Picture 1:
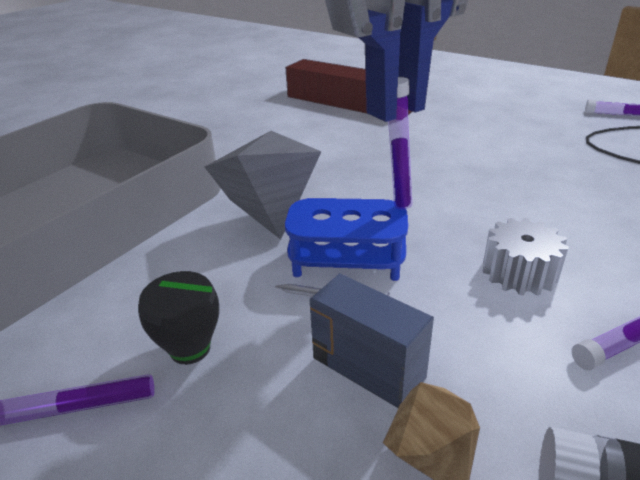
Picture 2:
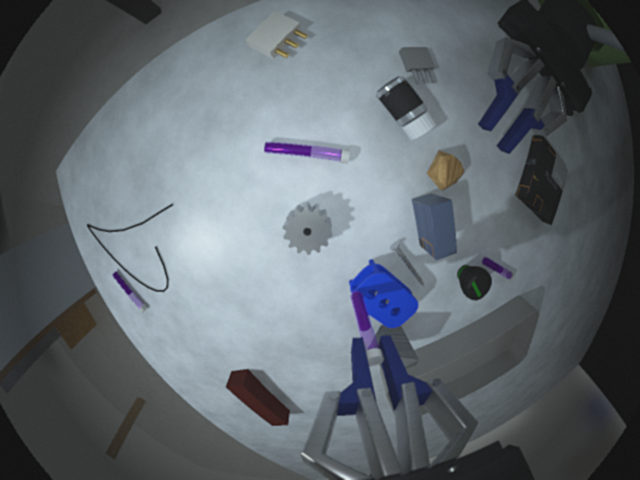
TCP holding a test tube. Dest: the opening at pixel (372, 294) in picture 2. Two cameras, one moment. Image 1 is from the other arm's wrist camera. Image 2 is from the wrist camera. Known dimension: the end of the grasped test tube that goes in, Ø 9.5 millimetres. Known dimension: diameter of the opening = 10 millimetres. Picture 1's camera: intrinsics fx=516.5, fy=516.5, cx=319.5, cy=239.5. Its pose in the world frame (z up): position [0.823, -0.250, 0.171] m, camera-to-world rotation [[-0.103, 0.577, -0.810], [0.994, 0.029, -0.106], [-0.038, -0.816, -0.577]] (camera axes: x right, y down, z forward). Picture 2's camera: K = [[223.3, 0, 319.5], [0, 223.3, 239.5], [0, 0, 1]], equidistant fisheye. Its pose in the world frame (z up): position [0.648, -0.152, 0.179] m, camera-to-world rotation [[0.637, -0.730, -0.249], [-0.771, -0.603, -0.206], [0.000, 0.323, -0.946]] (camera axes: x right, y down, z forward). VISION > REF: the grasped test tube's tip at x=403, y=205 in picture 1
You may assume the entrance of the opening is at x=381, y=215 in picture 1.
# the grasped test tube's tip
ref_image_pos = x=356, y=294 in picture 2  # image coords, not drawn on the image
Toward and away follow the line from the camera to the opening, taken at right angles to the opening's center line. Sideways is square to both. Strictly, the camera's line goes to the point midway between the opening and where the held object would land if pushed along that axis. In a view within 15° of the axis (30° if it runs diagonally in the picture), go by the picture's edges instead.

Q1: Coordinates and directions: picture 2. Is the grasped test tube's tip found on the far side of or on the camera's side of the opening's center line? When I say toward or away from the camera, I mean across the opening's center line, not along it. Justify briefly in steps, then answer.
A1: Picture 2: tip at x=356, y=294, opening at x=372, y=294
Picture 1: tip at x=403, y=205, opening at x=381, y=215
Let g be the gap along the axis, d the offset away from picture 2's camera, and s the offset to the right in picture 2
s ≈ -12.5 mm
In picture 2 it looks -4.4 mm out along the axis: 0.58 g + 0.81 d + 0.05 s = -4.4
In picture 1 it looks 5.6 mm out along the axis: 0.84 g + 0.27 d - 0.47 s = 5.6
Solving: g = 1.5 mm, d = -5.7 mm
Answer: Camera's side

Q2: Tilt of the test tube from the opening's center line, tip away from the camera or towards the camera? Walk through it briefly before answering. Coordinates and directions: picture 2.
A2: Tip at x=356, y=294
50 mm back along its center line: x=369, y=343
If it were straight, that would be at x=367, y=338
The difference has a component of 6.3 px away from the camera
At about 1.08 px/mm, that's 6.3 / 1.08 = 5.8 mm
Its tail end leans asin(5.8 / 50) = 7° that way, so its tip points towards the camera
Answer: Towards

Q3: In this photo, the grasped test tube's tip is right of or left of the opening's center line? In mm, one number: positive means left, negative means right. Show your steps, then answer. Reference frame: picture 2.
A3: Tip at x=356, y=294, opening at x=372, y=294
Gap along the axis ≈ 1.6 mm
Pushed straight in, it lands at x=355, y=293
Its miss has a component of 15.5 px left
Scale that way ≈ 1.24 px/mm
Offset = 15.5 / 1.24 = 12.5 mm
Answer: 12.5
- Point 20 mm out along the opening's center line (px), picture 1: x=382, y=181
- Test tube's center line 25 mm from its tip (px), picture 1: x=400, y=160
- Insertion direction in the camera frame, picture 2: [0.00, -0.32, 0.95]
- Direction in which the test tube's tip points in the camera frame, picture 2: [-0.05, -0.42, 0.90]
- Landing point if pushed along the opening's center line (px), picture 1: x=403, y=208
